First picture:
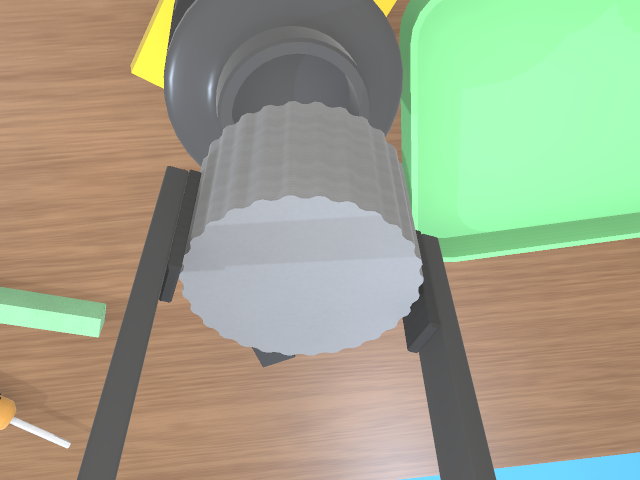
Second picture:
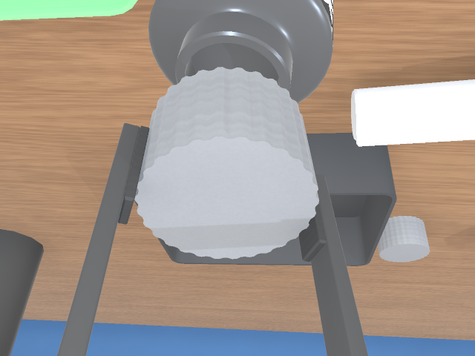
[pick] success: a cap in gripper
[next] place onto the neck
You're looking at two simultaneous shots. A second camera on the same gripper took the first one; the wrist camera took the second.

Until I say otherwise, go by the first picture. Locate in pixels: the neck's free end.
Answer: (296, 118)
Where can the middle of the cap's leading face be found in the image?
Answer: (302, 190)
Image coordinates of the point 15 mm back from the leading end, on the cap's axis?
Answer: (302, 239)
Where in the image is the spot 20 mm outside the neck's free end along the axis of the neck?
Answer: (309, 153)
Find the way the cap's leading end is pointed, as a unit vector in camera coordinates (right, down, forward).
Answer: [-0.02, -0.70, 0.72]
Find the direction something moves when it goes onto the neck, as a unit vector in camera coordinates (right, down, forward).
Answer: [-0.18, -0.56, 0.81]
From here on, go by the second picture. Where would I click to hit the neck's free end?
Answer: (231, 83)
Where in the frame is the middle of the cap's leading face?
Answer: (227, 134)
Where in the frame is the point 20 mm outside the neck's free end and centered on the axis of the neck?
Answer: (222, 127)
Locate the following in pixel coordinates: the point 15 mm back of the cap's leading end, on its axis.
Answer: (227, 171)
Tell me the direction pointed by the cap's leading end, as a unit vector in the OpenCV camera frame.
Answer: [-0.02, -0.70, 0.72]
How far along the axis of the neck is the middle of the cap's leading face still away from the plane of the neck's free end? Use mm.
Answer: 26.9 mm
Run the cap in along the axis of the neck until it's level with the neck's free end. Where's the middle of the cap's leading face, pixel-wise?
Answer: (240, 72)
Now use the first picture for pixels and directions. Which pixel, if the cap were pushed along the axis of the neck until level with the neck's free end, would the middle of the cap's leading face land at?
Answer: (286, 137)
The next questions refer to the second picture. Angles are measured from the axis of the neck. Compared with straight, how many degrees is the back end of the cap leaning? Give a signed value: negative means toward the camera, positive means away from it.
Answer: -11°
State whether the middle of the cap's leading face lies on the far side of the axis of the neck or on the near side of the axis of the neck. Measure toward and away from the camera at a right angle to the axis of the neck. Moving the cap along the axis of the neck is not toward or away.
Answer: near side
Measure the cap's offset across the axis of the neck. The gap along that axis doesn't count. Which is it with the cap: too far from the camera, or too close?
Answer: Too close to the camera, 5.3 mm.
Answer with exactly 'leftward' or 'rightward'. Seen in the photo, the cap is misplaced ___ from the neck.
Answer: rightward
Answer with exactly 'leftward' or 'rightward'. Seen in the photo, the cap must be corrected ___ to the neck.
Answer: leftward
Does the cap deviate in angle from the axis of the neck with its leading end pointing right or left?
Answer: left
